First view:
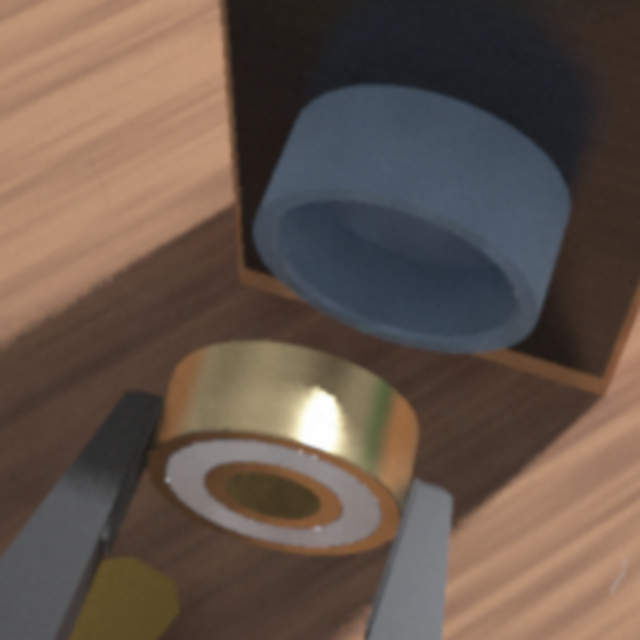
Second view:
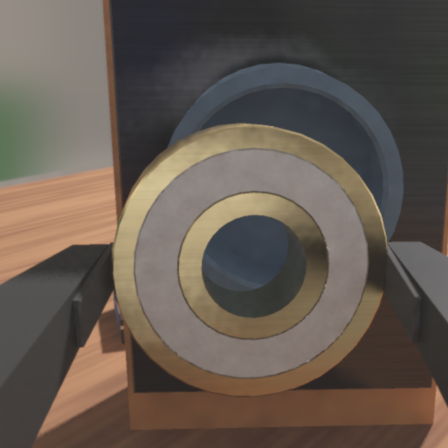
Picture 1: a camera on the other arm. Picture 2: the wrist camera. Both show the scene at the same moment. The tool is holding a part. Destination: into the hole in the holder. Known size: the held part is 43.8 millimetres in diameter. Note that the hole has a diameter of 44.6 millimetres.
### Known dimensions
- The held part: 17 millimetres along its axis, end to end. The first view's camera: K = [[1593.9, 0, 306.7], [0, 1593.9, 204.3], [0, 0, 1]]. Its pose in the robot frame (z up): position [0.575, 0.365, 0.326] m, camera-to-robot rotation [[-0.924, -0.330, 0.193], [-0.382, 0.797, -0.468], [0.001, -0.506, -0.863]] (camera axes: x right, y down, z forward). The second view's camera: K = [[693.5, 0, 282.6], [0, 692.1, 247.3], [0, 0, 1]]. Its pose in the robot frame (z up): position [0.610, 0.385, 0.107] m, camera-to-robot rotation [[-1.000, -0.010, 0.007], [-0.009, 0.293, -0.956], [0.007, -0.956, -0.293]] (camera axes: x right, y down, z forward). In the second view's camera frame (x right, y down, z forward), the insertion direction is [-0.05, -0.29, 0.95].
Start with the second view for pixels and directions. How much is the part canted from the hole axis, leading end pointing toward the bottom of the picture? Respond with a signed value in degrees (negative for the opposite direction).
5

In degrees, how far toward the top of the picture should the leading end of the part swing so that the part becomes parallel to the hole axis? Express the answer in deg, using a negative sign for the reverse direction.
5

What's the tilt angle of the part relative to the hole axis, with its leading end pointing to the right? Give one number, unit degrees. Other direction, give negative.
-7

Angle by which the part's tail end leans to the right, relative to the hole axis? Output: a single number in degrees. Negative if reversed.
7

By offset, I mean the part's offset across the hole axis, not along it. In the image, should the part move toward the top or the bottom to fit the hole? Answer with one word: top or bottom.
top

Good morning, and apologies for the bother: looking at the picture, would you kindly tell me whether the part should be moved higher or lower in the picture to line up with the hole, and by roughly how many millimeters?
Higher, by 3.5 mm
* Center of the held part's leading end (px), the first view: [294, 410]
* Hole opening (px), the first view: [393, 275]
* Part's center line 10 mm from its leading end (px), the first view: [281, 461]
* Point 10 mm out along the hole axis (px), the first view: [375, 323]
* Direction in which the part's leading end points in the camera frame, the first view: [0.21, -0.79, 0.57]
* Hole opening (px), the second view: [282, 192]
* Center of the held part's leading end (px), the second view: [242, 246]
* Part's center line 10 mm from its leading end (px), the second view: [249, 258]
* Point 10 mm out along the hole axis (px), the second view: [285, 202]
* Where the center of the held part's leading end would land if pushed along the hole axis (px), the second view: [243, 208]
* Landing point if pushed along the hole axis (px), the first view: [346, 271]
